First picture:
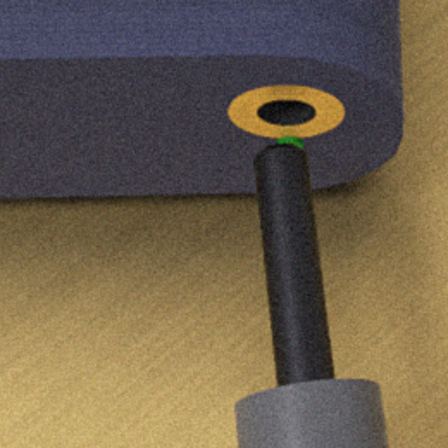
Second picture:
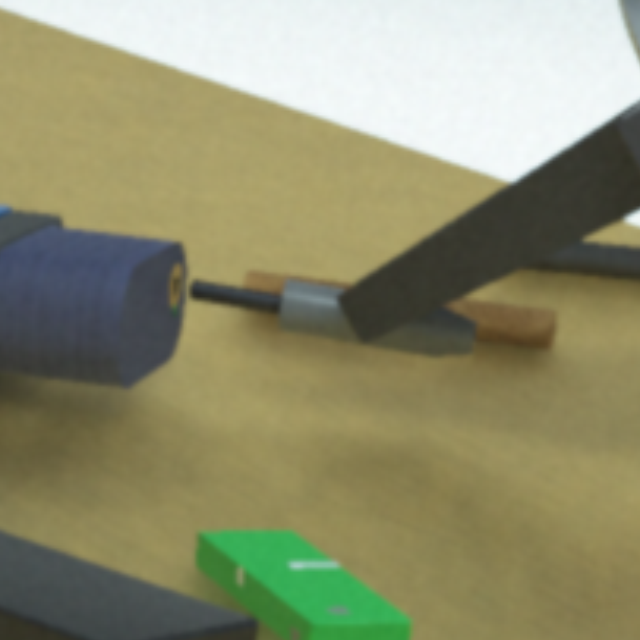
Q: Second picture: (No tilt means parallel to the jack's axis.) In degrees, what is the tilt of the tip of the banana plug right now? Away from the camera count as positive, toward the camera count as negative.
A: -7.2°

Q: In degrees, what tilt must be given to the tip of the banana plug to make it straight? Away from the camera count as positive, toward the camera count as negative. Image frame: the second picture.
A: +7.2°

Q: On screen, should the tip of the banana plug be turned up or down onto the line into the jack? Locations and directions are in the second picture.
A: down

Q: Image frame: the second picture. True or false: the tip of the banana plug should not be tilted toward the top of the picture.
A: True

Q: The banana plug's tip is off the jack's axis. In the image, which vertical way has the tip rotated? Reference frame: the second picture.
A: Up
